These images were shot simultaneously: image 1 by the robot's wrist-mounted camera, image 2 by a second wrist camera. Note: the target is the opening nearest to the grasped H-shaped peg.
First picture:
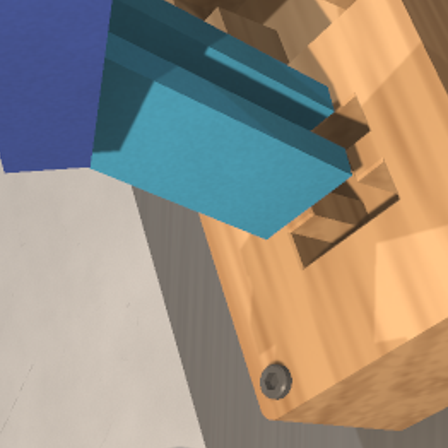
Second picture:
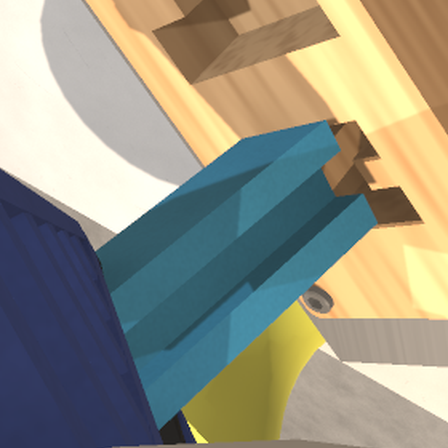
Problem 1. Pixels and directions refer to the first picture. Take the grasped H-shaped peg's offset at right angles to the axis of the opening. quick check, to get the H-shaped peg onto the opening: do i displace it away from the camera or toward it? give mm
toward the camera, 3.9 mm
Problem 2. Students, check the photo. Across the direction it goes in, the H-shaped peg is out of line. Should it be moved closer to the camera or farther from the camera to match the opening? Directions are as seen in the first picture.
Closer
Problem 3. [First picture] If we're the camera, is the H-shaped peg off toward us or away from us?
away from us
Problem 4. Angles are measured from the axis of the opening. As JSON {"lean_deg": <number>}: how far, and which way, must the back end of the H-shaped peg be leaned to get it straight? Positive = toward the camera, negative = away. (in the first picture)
{"lean_deg": 6}
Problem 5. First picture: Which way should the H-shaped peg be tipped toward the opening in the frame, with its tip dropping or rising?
rising
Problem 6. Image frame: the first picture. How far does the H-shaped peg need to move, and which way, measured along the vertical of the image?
1.5 mm toward the bottom
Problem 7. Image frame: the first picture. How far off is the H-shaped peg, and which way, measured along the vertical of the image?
1.5 mm toward the top
